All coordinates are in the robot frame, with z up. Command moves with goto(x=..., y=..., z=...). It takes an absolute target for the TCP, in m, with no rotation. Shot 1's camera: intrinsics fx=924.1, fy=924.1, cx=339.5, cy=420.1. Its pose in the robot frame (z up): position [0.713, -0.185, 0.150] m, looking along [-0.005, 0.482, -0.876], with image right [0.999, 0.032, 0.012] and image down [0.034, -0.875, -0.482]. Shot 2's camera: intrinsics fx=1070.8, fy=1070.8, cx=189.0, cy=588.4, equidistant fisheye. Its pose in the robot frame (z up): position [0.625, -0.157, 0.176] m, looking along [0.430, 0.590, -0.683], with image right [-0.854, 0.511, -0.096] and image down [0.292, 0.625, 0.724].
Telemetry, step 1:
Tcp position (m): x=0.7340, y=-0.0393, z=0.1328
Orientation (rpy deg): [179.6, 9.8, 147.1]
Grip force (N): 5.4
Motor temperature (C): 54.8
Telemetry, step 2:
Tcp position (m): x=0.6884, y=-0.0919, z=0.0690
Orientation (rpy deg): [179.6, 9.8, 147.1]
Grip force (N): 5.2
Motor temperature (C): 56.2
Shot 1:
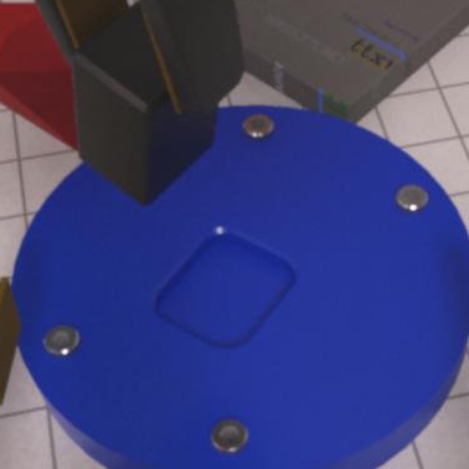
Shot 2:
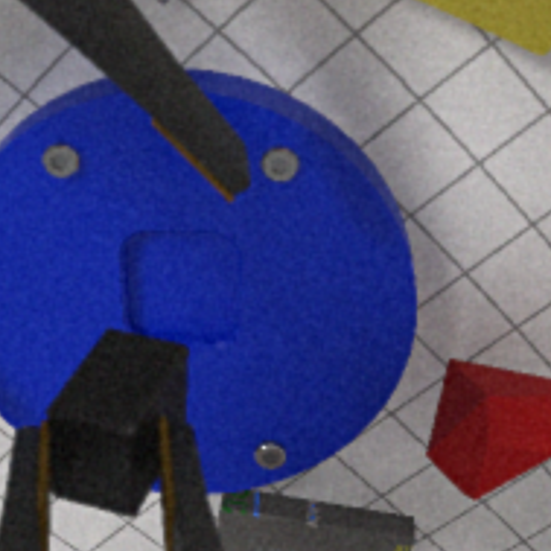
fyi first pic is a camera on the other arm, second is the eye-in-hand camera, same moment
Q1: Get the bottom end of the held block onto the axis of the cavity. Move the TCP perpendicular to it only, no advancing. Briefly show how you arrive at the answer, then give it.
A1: Now at x=0.6884, y=-0.0919, z=0.0690
Move by x=0.0058, y=0.0098, z=0.0000
x: 0.6884 + 0.0058 = 0.6942
y: -0.0919 + 0.0098 = -0.0821
z: 0.0690 + 0.0000 = 0.0690
Answer: goto(x=0.6942, y=-0.0821, z=0.0690)
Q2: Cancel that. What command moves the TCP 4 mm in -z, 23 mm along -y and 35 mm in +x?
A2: goto(x=0.7234, y=-0.1149, z=0.0650)
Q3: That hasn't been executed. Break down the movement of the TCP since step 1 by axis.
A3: x=-0.0456, y=-0.0526, z=-0.0638
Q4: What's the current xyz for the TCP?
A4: x=0.6884, y=-0.0919, z=0.0690
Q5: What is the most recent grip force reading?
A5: 5.2 N
